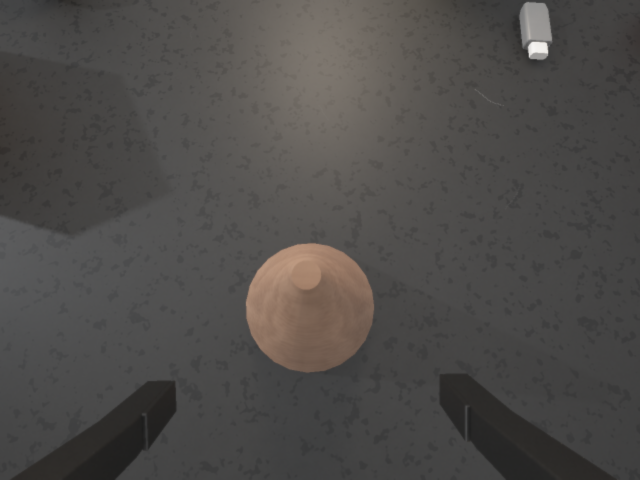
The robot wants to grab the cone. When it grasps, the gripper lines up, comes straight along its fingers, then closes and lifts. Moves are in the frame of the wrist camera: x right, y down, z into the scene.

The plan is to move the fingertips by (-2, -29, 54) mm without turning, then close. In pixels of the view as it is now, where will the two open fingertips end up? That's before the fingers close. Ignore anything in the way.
(216, 288) and (400, 284)

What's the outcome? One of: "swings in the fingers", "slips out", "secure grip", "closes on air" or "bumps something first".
secure grip

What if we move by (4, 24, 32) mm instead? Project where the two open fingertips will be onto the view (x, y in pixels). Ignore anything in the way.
(215, 420) and (426, 415)

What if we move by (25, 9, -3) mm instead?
(247, 426) and (517, 419)

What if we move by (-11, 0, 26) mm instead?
(172, 368) and (391, 363)

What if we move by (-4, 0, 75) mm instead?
(222, 337) and (387, 333)
